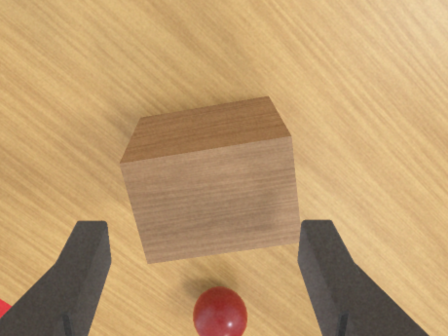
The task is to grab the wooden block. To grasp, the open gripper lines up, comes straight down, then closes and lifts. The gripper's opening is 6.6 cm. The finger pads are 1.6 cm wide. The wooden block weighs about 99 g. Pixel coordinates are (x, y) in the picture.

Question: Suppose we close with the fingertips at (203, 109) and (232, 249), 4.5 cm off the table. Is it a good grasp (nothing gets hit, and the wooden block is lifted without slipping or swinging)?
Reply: Yes.
